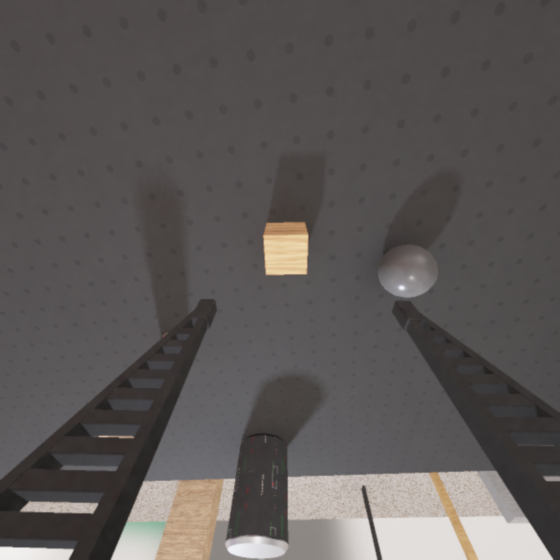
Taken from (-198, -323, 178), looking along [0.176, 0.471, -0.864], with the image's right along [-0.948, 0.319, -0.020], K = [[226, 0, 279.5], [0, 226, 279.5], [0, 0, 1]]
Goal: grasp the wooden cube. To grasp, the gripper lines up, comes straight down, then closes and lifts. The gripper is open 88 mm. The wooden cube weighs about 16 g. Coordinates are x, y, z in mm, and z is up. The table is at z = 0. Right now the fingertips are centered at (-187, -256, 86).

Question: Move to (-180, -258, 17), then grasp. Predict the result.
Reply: It's held firmly, and lifts cleanly.
